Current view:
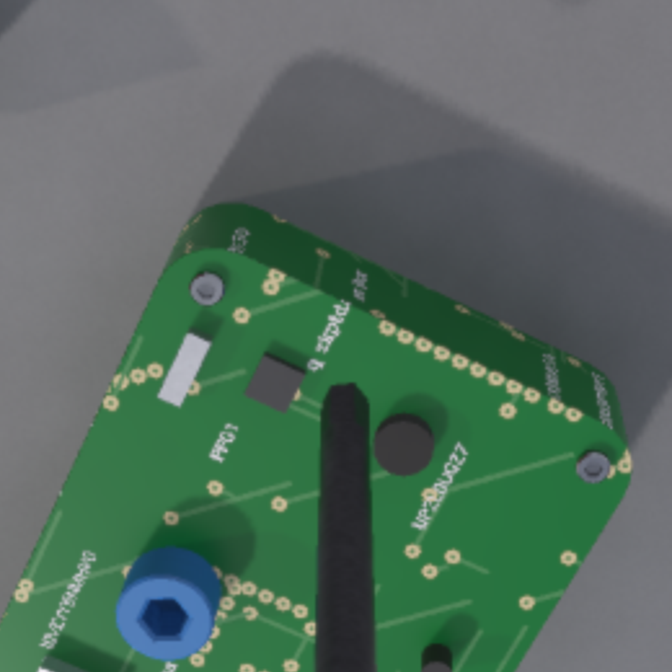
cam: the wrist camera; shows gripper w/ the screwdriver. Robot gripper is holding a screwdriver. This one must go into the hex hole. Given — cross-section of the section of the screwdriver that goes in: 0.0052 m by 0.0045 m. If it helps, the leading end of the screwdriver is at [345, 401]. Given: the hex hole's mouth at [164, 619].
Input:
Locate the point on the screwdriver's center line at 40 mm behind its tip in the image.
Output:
[345, 599]
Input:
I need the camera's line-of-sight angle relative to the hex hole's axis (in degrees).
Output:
33 degrees
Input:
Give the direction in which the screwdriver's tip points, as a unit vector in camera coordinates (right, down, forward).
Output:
[0.00, -0.43, 0.90]
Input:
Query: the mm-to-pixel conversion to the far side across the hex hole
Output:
6.9
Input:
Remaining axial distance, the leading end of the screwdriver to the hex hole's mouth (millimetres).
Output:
10.6 mm
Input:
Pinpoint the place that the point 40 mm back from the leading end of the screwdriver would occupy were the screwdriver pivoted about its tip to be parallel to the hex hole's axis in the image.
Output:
[318, 588]
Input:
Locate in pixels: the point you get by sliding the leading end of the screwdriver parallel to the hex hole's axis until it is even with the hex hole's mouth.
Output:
[350, 362]
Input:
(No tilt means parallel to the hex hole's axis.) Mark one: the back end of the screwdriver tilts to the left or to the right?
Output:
right
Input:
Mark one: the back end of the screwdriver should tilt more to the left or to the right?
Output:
left
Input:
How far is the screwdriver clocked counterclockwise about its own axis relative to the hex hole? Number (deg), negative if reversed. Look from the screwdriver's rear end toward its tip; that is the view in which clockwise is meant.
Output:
2
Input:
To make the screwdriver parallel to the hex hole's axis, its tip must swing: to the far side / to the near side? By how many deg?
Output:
Far side, 1 degree
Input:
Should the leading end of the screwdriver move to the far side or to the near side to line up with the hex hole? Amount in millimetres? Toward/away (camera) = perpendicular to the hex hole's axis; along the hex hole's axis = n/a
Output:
Far side, 39.2 mm
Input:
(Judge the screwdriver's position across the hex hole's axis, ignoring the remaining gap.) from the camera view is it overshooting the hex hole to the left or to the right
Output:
to the right
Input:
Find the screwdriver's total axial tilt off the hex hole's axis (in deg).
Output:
4 degrees
